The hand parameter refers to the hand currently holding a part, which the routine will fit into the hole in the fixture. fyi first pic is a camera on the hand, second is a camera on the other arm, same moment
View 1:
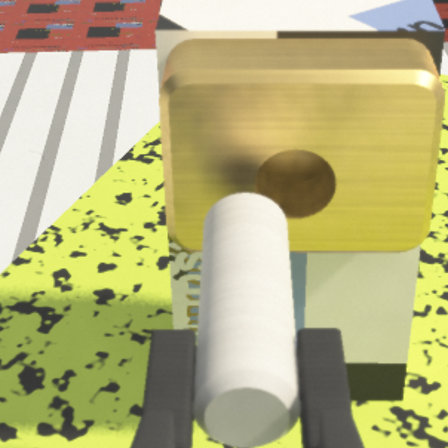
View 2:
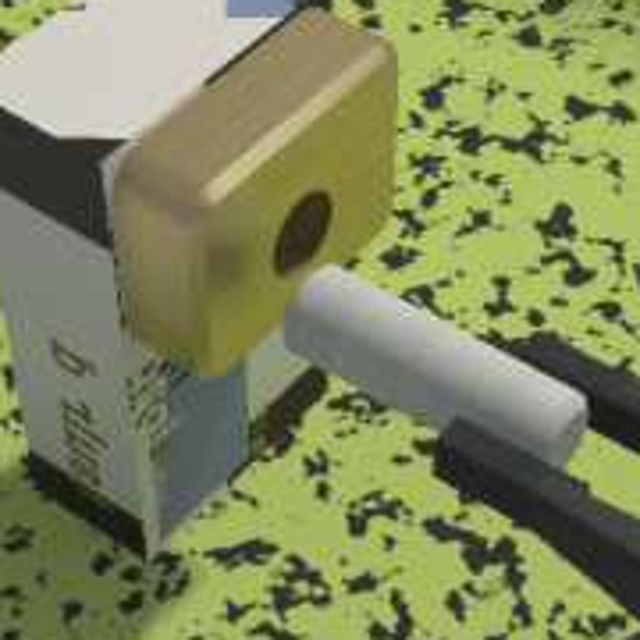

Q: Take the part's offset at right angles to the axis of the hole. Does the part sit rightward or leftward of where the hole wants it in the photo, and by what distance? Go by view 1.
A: Leftward, 9.9 mm
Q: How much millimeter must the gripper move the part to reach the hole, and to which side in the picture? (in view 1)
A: 9.9 mm to the right
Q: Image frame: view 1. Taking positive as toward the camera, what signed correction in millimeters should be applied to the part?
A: +3.4 mm
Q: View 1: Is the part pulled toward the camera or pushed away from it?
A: pushed
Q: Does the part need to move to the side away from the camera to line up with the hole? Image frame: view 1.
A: No
